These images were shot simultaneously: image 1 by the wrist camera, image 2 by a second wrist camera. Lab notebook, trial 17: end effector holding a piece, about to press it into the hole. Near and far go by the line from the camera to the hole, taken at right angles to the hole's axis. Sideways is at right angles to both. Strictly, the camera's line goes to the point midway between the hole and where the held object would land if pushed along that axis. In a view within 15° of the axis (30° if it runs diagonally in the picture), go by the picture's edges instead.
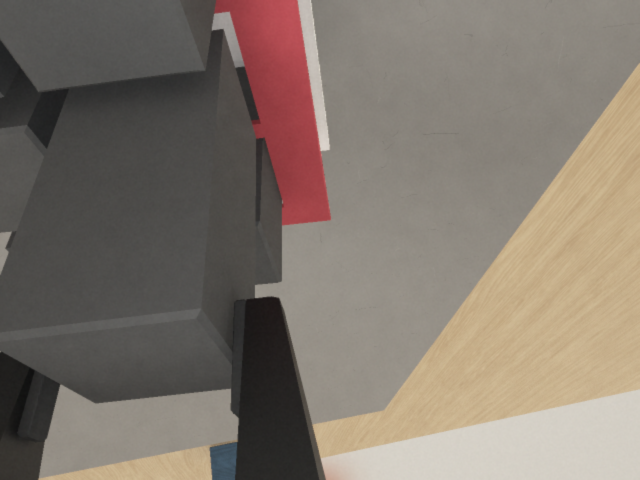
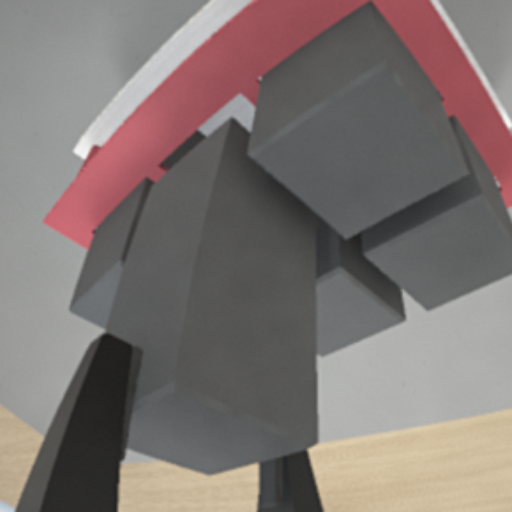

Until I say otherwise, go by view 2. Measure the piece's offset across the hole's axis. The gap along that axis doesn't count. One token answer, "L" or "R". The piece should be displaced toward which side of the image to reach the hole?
R

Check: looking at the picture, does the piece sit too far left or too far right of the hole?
Too far left

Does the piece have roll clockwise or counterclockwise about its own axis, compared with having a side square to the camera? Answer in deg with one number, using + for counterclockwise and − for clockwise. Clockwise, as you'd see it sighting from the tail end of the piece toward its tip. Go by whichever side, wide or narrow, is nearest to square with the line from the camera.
-35

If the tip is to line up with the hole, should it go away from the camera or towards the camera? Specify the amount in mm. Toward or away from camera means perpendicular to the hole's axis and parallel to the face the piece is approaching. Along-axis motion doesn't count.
towards, 1 mm

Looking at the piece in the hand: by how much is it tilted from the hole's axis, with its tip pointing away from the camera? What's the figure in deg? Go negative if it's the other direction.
+1

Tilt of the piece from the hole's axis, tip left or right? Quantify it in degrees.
right, 1°

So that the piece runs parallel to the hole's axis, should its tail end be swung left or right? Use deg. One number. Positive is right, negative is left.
+1
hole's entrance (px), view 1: (184, 82)
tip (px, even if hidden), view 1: (179, 95)
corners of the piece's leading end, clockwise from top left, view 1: (90, 50), (220, 30), (251, 132), (146, 147)
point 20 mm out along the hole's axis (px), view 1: (173, 138)
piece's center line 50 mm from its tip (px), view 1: (151, 276)
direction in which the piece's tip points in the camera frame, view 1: [-0.07, -0.82, 0.57]
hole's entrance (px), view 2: (239, 167)
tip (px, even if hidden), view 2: (233, 186)
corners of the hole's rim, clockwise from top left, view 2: (157, 165), (240, 93), (324, 171), (240, 226)
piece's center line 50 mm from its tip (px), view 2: (204, 359)
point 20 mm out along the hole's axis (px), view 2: (231, 219)
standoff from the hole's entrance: 7 mm
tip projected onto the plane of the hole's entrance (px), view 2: (236, 169)
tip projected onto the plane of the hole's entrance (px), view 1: (182, 77)

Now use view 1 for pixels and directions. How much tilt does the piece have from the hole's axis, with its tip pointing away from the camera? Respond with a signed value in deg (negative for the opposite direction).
+1
